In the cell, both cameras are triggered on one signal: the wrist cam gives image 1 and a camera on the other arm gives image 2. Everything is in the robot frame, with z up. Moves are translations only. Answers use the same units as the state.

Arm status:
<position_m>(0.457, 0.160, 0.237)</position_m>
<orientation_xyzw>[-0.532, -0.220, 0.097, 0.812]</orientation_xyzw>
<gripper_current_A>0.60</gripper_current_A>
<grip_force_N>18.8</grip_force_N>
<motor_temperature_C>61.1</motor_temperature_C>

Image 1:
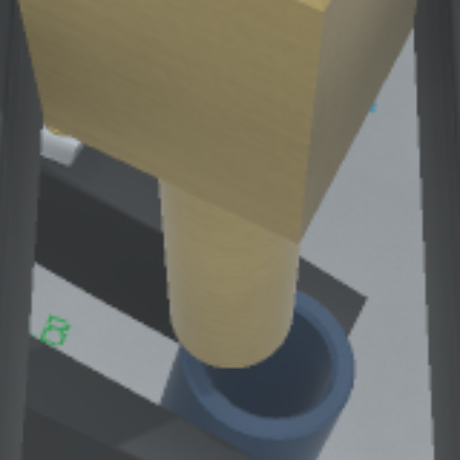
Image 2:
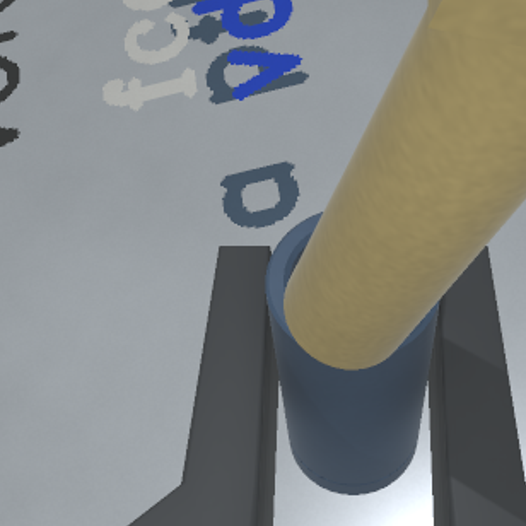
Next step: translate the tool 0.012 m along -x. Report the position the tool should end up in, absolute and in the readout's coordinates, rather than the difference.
(0.445, 0.160, 0.237)
